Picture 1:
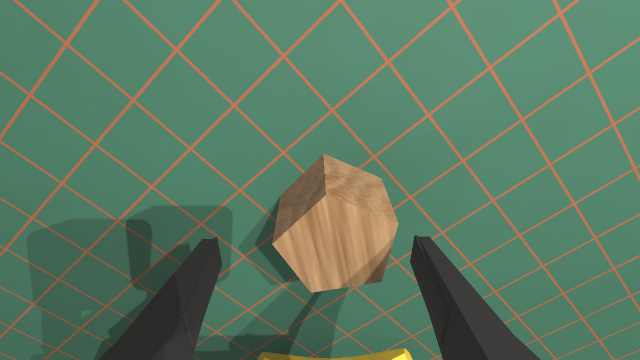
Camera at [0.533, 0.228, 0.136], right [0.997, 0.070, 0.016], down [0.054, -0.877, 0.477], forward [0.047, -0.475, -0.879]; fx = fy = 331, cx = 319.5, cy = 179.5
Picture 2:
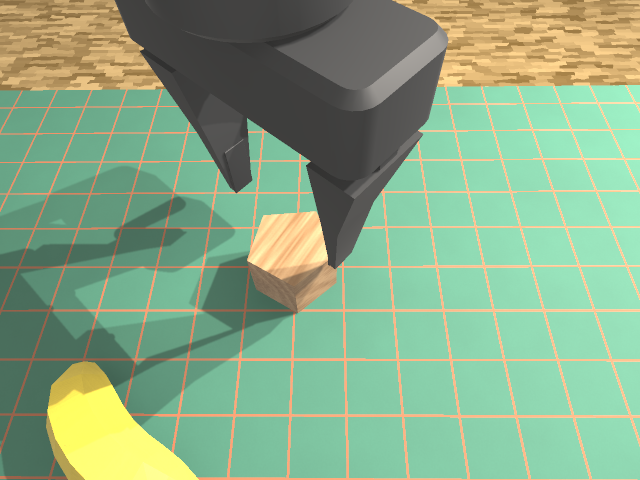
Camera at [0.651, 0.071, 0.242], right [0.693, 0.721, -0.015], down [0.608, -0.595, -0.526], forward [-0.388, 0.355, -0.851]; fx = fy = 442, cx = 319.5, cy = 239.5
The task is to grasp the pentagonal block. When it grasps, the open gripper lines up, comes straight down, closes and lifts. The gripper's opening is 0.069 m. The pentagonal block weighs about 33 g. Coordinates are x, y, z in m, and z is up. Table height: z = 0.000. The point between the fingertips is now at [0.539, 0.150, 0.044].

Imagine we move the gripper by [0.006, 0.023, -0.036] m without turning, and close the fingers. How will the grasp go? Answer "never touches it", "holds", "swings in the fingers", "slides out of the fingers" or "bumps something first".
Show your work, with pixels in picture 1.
Open fingertips: [252, 152] and [415, 151]
Their height above the table: 0.007 m
Way in: clear.
The fingers overlap it by 0.028 m from their tips.
They meet a corner or a slope.
That's too steep for friction to hold.
Answer: slides out of the fingers

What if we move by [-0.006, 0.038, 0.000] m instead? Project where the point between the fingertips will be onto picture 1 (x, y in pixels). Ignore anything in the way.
[306, 151]
